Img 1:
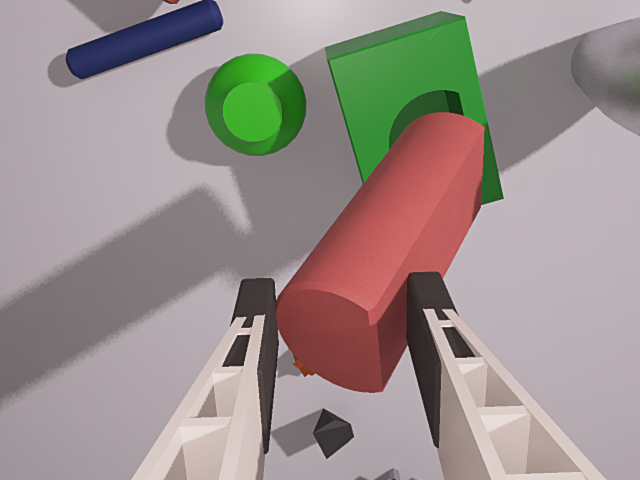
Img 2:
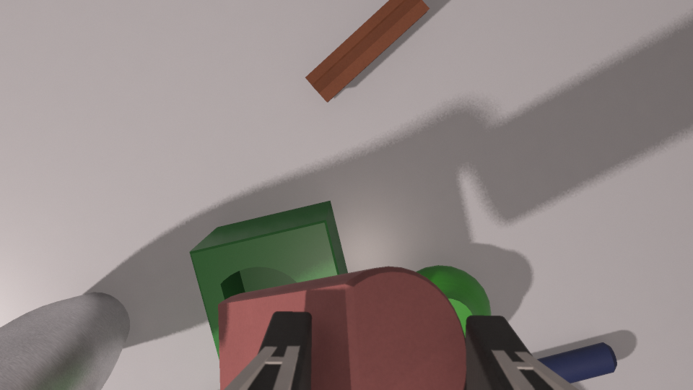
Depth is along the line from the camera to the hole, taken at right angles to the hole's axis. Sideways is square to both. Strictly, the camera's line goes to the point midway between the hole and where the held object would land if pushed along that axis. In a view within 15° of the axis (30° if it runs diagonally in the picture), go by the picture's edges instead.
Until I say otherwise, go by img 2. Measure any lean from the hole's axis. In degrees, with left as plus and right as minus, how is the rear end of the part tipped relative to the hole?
-19°

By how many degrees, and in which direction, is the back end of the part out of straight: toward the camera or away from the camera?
30°, toward the camera

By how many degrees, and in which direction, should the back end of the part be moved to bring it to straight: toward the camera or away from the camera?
30°, away from the camera

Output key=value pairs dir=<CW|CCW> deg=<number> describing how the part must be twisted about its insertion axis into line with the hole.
dir=CCW deg=15

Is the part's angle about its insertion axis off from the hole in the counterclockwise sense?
No.

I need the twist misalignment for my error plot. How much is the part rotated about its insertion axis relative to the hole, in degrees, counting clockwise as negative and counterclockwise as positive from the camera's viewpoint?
-15°

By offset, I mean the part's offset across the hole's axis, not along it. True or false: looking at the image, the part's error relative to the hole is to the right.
True

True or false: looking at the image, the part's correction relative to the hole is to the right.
False
